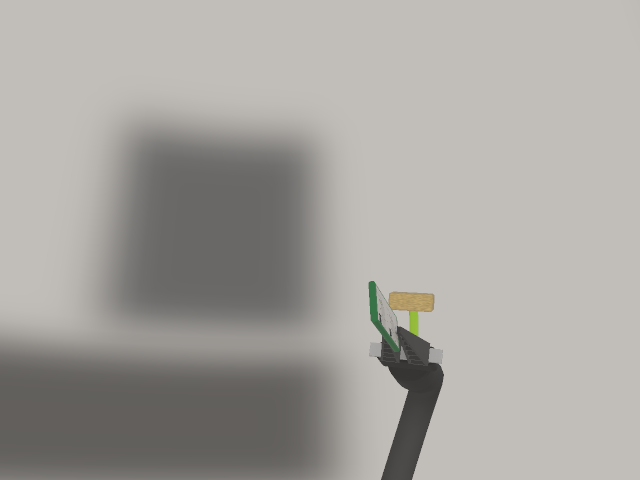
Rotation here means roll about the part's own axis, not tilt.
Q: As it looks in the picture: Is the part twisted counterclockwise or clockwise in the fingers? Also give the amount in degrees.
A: counterclockwise, 11.0°

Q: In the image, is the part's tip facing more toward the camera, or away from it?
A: toward
